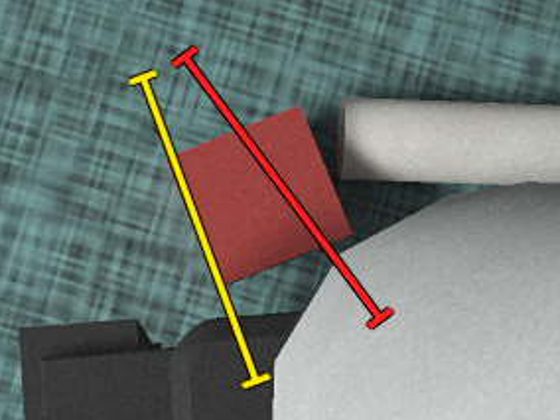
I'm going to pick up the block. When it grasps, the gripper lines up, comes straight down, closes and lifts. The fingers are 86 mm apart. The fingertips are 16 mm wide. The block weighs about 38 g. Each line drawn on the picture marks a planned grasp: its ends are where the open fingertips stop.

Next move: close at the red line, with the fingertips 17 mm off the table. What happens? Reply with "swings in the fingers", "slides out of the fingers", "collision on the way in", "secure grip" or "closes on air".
secure grip
